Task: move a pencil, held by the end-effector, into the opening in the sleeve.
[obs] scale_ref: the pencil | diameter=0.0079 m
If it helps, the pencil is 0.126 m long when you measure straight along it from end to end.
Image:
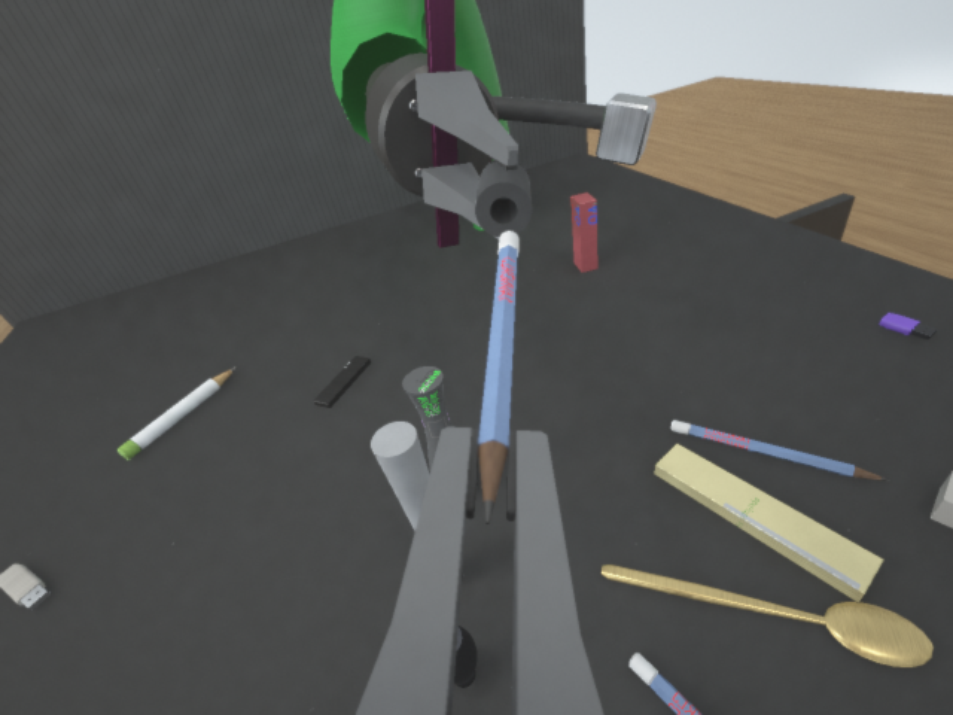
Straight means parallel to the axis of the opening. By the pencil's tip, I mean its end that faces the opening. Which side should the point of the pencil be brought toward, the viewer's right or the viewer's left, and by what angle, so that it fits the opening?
The viewer's left, 2°
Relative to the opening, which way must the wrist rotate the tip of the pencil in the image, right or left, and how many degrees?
Left, 2 degrees
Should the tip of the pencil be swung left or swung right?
It should be swung left.
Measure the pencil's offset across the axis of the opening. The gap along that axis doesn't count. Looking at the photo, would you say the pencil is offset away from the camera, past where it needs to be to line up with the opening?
Yes
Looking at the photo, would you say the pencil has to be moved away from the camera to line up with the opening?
No
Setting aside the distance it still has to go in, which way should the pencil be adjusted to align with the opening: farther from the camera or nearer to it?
Nearer
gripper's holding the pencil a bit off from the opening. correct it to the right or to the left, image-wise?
to the left
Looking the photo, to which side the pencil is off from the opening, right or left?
Right
